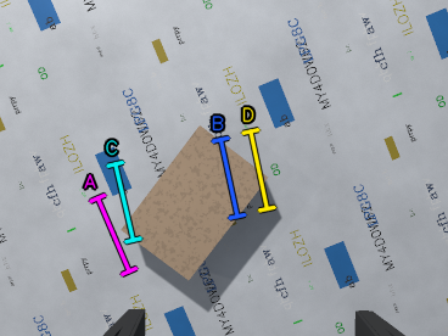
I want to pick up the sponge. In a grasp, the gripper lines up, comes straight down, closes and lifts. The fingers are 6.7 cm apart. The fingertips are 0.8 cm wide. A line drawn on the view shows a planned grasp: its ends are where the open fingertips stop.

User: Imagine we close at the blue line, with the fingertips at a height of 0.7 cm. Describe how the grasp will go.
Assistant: A finger hits the sponge on the way in.
